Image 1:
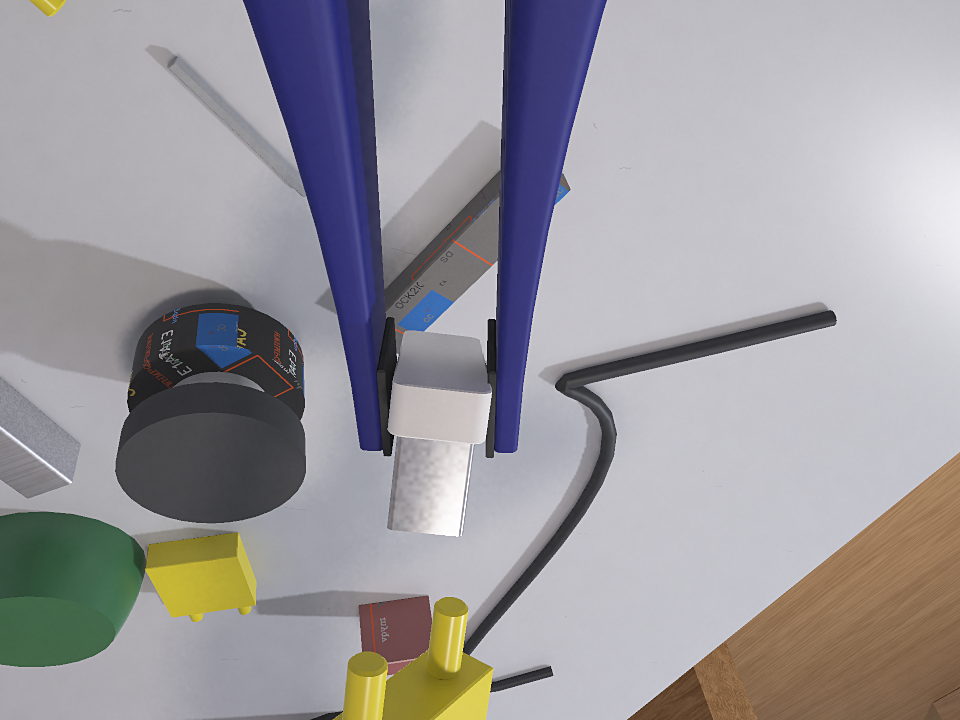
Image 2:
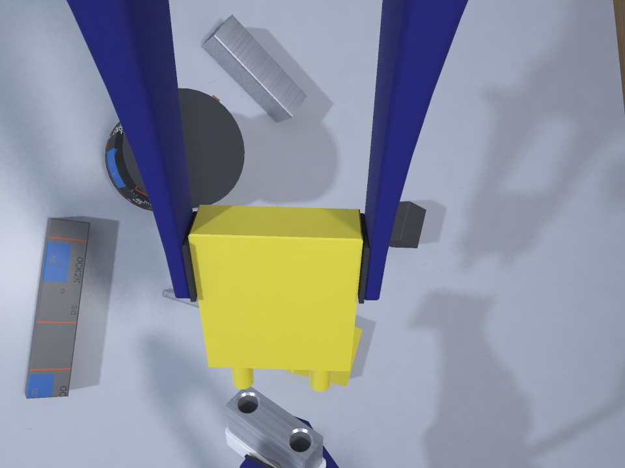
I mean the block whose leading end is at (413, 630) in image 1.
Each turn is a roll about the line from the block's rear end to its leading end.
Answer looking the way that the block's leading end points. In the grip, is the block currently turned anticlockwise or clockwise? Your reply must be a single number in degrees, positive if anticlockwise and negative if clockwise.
-2

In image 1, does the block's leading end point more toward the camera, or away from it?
toward

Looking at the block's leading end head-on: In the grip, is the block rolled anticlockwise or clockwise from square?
anticlockwise

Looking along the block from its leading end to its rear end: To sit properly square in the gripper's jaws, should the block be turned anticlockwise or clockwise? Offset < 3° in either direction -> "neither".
neither
